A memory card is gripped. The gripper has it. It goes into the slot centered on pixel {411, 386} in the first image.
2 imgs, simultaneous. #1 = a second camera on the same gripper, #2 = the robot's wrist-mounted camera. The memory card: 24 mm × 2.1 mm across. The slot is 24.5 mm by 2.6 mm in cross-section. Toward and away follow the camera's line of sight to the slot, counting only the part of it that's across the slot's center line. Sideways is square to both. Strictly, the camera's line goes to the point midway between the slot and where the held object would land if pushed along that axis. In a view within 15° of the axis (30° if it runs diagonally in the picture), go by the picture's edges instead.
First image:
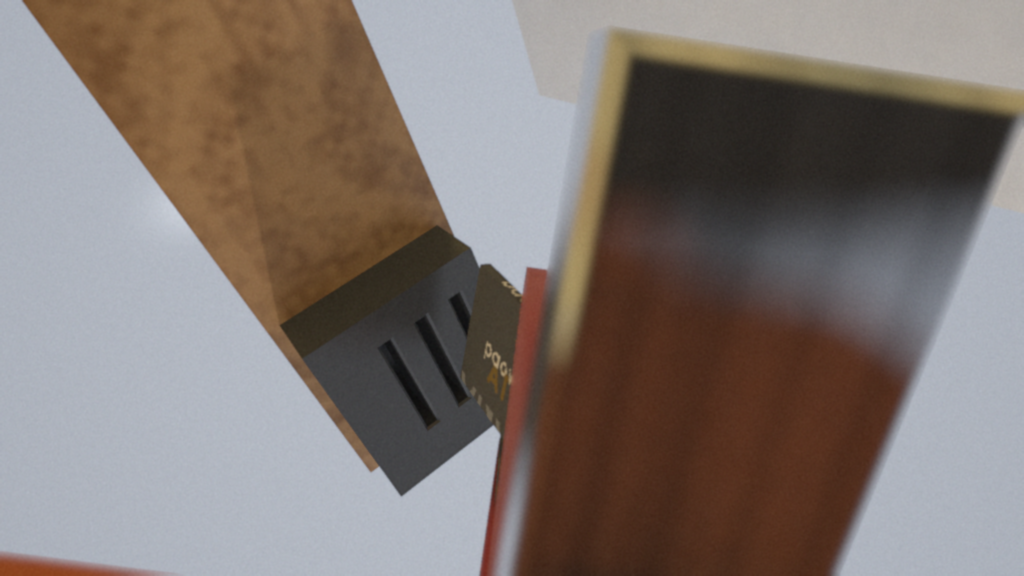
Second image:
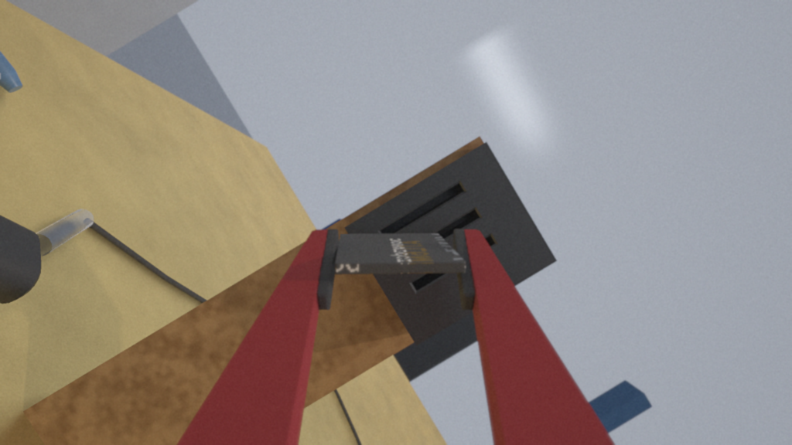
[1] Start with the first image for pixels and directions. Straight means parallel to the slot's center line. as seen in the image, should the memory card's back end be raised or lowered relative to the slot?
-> it should be raised.
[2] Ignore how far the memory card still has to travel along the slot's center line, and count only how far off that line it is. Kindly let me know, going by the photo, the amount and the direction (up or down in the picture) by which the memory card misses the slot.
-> Up, 17.2 mm
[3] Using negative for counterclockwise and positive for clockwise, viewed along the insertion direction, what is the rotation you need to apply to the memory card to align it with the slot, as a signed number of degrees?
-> -31°
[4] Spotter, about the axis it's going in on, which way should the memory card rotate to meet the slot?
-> Counterclockwise
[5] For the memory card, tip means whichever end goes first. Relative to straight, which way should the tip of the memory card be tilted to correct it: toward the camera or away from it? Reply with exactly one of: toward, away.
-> toward
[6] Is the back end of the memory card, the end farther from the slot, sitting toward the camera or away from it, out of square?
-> Toward the camera
